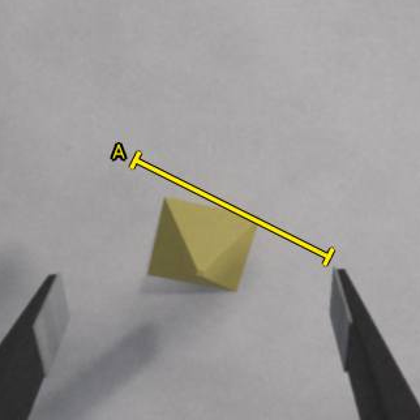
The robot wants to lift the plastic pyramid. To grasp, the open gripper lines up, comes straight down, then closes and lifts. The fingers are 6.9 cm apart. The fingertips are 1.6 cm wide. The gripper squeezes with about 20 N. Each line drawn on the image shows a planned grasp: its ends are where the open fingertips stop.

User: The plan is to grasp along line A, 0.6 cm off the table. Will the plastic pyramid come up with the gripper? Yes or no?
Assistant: No
